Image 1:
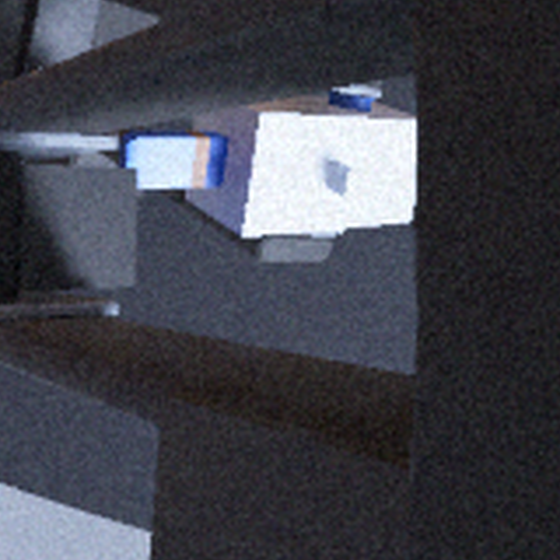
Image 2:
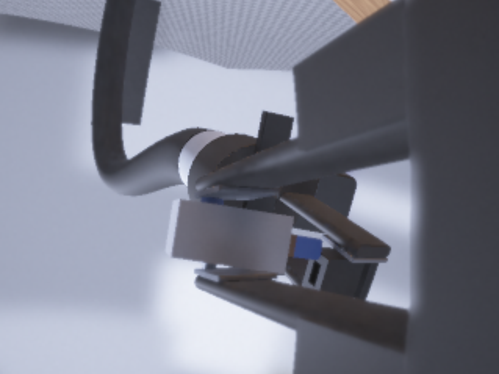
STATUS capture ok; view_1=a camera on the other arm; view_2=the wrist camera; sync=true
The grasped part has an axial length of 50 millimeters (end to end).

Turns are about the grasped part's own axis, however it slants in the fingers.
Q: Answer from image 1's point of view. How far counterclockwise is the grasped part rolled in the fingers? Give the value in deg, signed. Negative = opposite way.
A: 3
